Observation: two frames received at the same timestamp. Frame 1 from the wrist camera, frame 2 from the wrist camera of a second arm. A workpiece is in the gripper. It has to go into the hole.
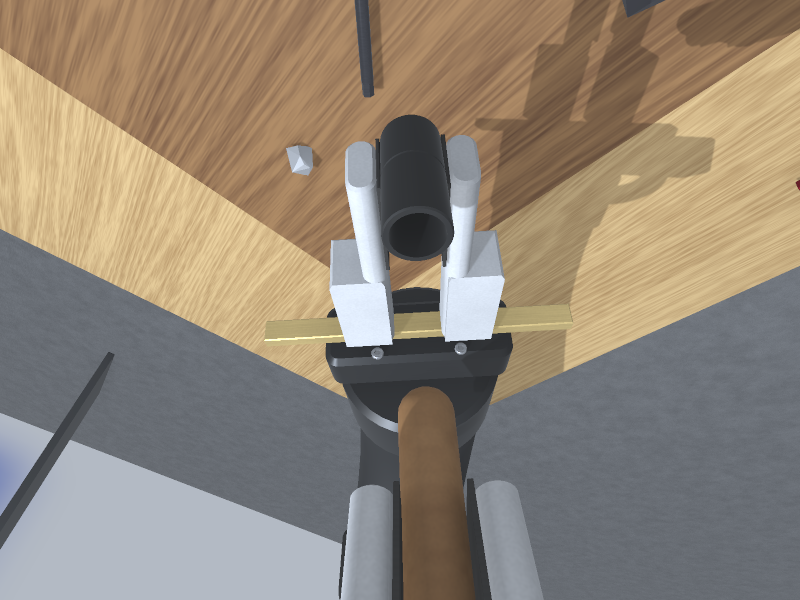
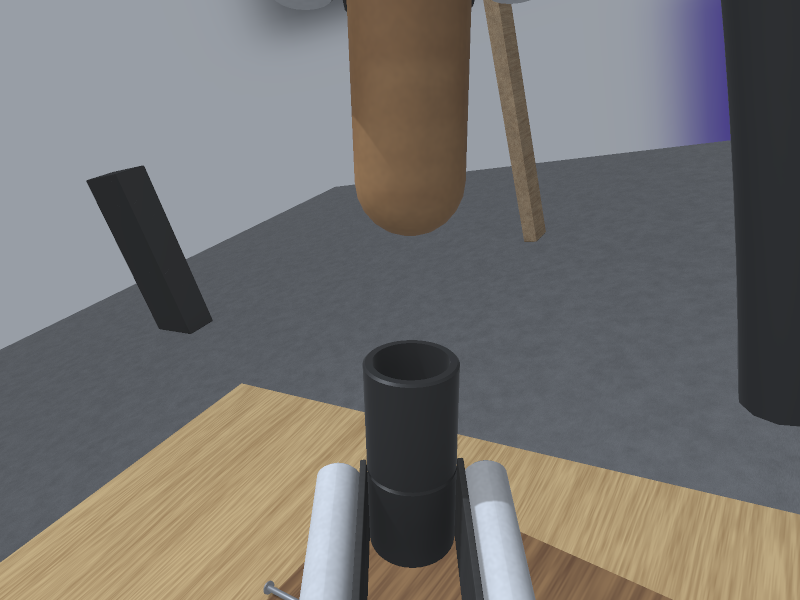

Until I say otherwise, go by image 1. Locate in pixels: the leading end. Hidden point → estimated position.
(424, 391)

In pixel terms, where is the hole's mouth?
(417, 236)

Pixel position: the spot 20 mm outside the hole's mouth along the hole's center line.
(423, 302)

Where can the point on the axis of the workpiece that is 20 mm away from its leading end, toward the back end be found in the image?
(430, 478)

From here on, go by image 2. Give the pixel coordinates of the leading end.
(410, 233)

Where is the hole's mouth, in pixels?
(411, 360)

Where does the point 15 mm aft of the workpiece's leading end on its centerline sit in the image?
(409, 93)

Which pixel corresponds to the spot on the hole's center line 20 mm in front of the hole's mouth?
(410, 247)

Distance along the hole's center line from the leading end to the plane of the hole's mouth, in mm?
27.8 mm

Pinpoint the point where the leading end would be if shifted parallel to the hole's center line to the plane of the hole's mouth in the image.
(411, 435)

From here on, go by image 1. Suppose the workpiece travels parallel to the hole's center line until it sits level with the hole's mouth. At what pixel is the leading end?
(417, 297)

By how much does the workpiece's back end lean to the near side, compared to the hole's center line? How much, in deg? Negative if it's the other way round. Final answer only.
0

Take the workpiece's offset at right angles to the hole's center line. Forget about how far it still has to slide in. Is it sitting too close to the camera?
No

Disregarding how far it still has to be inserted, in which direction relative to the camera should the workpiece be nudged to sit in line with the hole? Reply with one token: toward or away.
toward

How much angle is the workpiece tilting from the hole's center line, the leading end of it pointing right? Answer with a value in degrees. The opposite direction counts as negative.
0

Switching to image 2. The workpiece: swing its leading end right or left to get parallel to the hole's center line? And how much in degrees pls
0°
